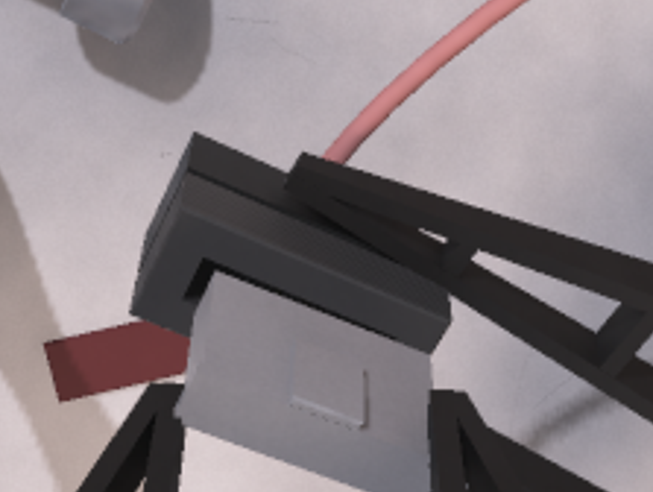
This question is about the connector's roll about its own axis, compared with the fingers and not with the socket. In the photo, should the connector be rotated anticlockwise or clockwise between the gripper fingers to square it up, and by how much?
It should be rotated 23° anticlockwise between the fingers.
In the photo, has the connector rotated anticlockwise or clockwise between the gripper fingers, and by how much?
It has rotated 23° clockwise between the fingers.
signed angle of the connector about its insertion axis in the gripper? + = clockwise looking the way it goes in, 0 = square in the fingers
+23°
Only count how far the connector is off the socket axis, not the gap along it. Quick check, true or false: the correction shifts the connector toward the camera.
False
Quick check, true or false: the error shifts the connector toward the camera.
True
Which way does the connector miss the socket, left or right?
right
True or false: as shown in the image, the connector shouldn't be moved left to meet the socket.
False
